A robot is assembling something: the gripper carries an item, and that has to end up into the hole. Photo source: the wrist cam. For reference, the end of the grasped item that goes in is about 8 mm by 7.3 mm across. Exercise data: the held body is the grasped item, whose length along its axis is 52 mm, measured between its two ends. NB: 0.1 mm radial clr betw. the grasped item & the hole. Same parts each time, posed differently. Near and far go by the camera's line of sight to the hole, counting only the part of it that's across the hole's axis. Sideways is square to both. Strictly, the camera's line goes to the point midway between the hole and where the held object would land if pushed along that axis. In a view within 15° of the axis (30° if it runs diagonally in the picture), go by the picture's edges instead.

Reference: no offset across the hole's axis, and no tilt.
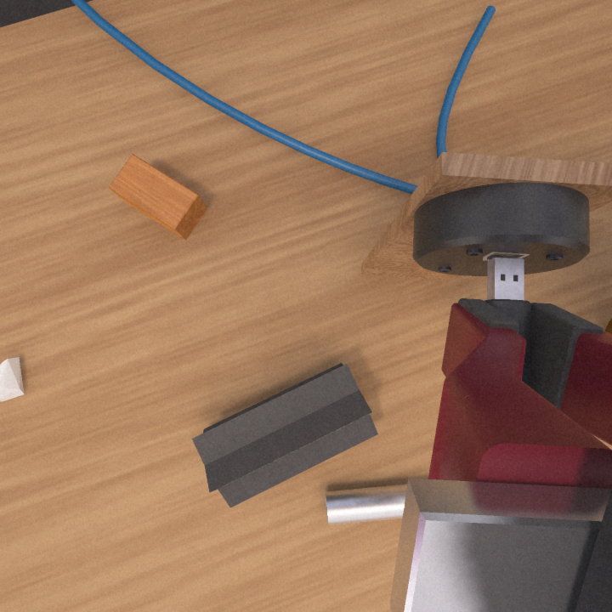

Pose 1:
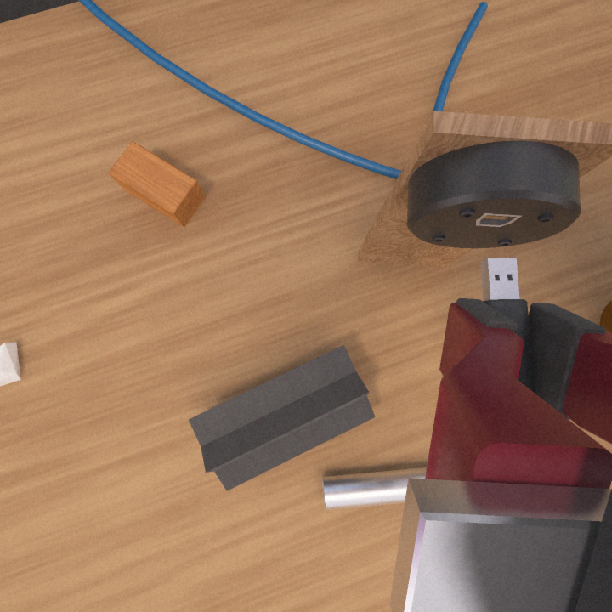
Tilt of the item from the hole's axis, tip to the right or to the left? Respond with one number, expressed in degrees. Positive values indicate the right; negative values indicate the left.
-3

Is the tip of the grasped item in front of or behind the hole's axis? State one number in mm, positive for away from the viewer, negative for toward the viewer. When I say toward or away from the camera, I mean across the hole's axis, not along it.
0

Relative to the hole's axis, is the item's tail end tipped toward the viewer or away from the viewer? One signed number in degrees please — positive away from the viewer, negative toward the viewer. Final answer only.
3

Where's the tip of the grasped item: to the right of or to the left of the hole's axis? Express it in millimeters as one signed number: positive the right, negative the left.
0

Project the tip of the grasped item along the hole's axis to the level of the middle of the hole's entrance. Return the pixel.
(495, 220)

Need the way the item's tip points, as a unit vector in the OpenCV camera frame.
[-0.02, -0.99, 0.13]

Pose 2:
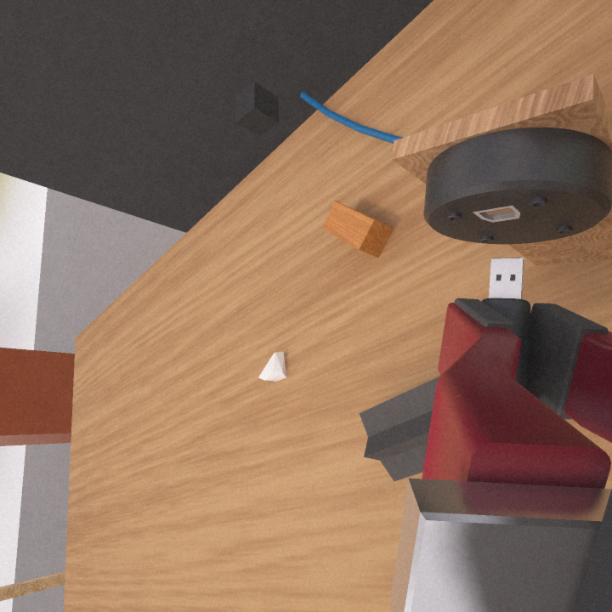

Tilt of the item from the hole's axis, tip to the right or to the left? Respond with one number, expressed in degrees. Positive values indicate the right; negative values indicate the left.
0

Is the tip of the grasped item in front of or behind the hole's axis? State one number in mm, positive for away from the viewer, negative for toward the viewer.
7

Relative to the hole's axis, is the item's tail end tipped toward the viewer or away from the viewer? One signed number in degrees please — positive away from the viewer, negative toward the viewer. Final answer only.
-1

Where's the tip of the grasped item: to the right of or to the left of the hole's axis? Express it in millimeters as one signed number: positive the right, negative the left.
3

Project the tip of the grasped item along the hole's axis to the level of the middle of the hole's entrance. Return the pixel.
(510, 223)

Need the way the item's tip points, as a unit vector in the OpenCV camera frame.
[0.13, -0.98, 0.15]
